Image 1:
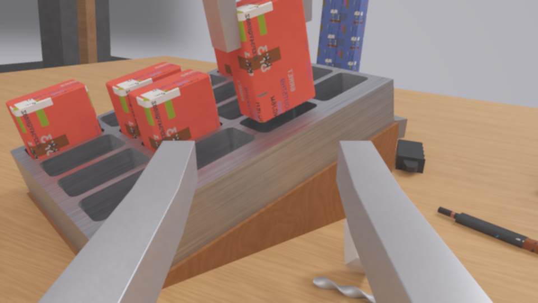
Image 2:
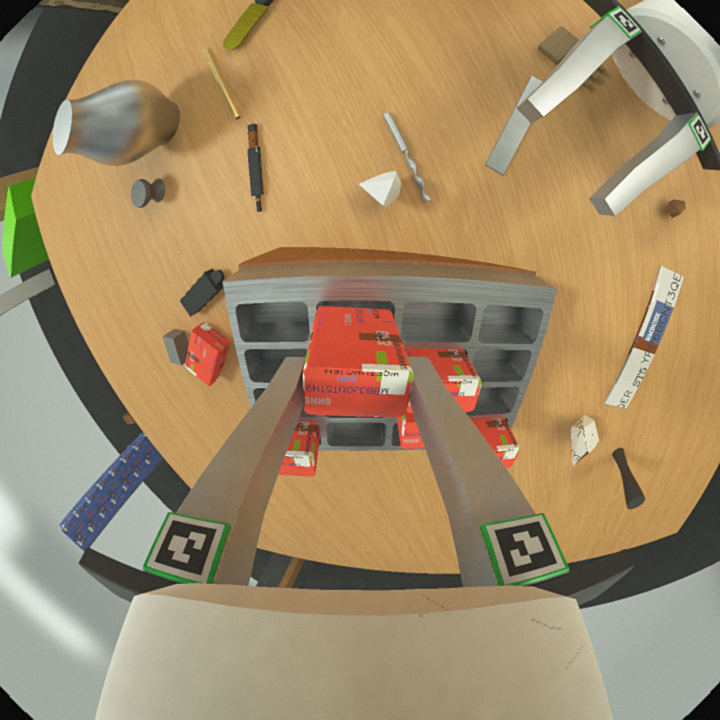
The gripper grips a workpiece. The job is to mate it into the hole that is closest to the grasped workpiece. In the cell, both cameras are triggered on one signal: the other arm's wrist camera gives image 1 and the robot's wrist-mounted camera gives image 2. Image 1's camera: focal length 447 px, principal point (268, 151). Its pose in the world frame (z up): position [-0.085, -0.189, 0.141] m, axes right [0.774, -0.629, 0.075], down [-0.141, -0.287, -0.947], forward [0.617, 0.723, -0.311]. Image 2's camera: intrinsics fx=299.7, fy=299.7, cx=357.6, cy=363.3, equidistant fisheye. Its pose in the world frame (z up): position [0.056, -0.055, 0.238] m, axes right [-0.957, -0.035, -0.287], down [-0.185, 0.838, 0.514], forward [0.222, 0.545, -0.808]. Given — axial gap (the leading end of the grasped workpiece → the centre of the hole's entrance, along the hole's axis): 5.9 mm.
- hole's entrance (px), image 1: (278, 113)
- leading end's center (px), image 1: (278, 104)
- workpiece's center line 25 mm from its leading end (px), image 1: (271, 68)
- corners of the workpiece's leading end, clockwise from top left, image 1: (240, 113), (292, 88), (316, 96), (262, 123)
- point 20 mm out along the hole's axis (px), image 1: (274, 85)
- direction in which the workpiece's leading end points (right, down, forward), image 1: [0.17, 0.85, 0.51]
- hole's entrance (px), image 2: (355, 321)
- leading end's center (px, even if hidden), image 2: (353, 326)
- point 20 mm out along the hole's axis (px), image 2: (355, 336)
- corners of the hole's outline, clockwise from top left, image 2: (315, 301), (395, 300), (392, 341), (318, 341)
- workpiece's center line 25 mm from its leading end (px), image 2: (354, 346)
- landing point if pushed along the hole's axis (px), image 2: (353, 322)
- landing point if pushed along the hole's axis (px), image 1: (279, 112)
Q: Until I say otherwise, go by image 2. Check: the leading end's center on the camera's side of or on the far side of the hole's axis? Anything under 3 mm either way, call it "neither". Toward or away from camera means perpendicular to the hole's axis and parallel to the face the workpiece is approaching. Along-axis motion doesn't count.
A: neither
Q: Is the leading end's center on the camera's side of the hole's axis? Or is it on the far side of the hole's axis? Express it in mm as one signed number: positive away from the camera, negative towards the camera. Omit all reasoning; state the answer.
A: 0.6
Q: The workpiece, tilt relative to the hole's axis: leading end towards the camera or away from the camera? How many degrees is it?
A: 0°
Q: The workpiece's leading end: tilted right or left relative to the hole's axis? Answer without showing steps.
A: left
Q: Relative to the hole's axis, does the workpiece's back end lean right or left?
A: right
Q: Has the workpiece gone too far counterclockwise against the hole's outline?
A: No
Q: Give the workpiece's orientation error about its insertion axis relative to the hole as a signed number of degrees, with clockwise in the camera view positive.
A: 4°
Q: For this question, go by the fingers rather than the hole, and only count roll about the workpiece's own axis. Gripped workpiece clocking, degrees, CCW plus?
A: -4°
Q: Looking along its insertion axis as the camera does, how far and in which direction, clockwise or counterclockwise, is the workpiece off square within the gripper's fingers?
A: It's 4° clockwise off square in the fingers.
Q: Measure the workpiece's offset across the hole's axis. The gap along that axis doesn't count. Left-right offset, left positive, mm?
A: 1.3 mm
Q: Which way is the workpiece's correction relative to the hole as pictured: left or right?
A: Right
